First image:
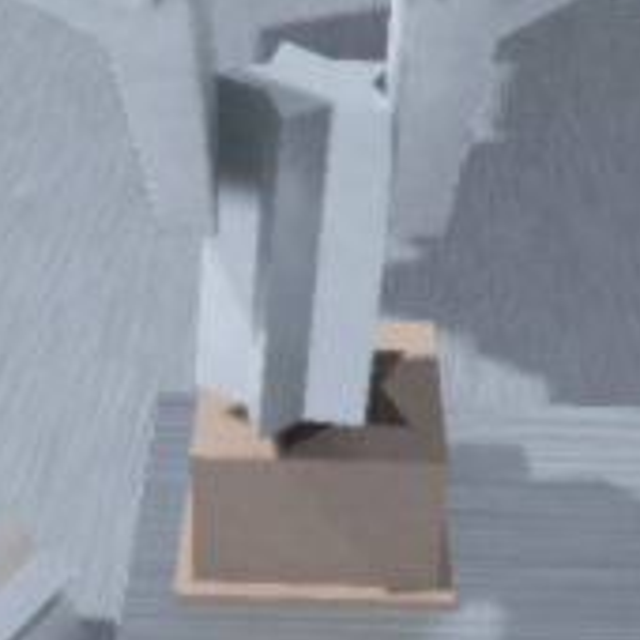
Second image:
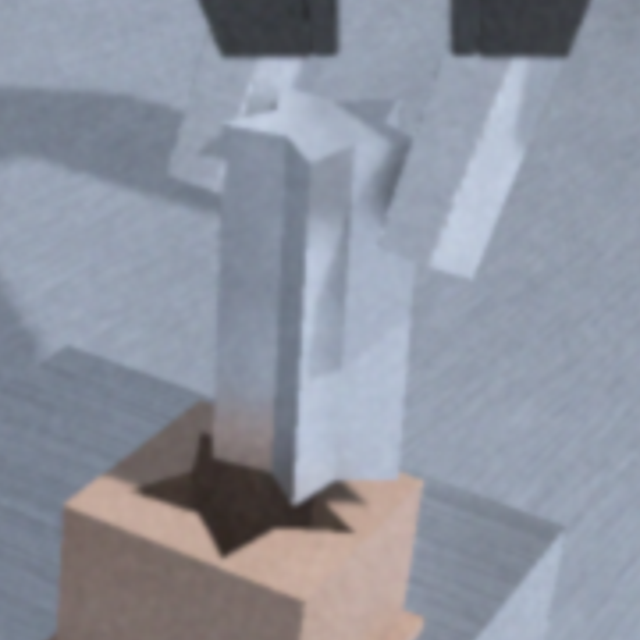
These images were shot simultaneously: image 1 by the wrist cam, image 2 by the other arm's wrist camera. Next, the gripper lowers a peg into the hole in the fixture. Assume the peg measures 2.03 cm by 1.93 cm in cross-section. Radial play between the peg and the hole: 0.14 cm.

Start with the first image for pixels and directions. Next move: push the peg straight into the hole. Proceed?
Not yet. Tilt the peg's back end 3° left, pivoting on its bottom. Shift the peg 4.0 mm right and 5.9 mm away from the camera. Then guide it straight in.
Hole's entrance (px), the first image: (320, 384)
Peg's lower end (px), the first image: (287, 389)
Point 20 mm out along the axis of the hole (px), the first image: (326, 243)
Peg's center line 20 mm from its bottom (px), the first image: (300, 239)
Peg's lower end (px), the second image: (310, 452)
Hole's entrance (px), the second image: (248, 492)
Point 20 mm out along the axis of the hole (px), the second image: (265, 331)
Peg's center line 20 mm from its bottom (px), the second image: (318, 290)
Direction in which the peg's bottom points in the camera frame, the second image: [-0.07, 0.89, 0.45]
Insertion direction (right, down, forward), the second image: [-0.12, 0.89, 0.45]
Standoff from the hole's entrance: 3.7 mm
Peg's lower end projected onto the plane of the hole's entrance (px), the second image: (306, 481)
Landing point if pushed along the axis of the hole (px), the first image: (286, 414)
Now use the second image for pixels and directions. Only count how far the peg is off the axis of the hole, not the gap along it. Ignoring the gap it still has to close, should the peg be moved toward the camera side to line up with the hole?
Yes
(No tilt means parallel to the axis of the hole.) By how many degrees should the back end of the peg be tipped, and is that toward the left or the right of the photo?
3°, toward the right.
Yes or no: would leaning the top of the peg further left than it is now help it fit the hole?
no
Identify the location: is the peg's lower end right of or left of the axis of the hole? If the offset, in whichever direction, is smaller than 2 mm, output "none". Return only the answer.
Right
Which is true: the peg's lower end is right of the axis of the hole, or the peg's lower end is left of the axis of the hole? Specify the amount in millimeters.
Right, 6.1 mm
